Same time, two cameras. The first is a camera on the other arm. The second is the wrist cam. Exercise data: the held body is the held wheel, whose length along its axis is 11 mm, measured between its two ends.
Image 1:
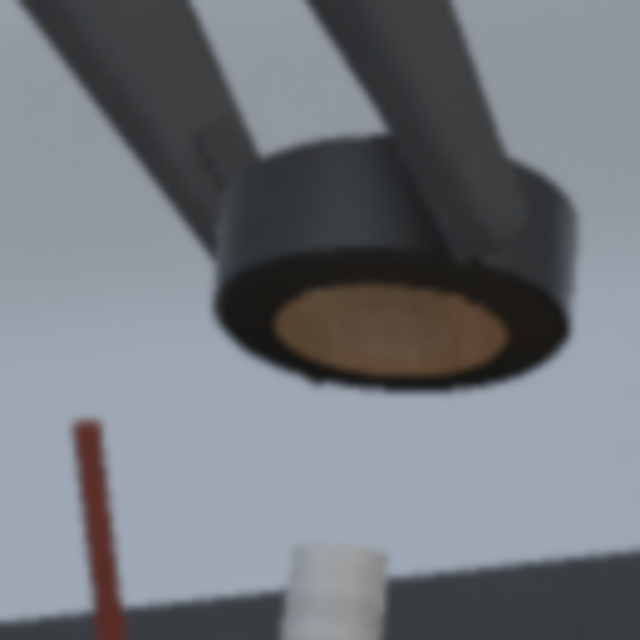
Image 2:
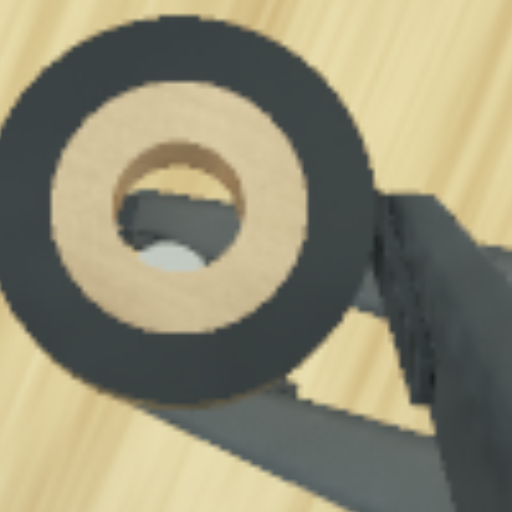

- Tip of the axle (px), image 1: (339,553)
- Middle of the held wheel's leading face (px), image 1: (389,333)
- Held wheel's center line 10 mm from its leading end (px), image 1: (398,229)
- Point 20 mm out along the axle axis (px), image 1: (362,333)
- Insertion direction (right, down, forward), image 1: [-0.11, 0.98, -0.15]
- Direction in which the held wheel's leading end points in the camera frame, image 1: [-0.10, 0.98, -0.19]
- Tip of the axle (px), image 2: (167,285)
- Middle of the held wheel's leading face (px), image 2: (178,227)
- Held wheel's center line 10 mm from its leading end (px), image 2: (178,207)
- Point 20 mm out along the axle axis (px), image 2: (177,256)
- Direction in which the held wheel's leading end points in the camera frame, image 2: [0.04, 0.18, 0.98]
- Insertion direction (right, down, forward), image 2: [0.00, 0.17, 0.98]
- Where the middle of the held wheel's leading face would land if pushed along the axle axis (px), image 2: (167,260)
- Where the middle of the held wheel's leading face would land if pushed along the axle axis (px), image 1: (366,558)

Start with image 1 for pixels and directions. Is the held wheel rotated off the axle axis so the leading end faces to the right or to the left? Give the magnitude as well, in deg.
Right, 1 degree

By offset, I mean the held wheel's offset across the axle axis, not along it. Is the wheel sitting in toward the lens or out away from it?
out

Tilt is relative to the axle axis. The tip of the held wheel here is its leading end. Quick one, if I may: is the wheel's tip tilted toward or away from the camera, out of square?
Toward

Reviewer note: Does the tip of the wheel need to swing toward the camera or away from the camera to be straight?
The tip needs to swing 2° away from the camera.

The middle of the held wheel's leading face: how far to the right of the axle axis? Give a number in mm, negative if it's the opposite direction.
+2.3

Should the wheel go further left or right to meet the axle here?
left
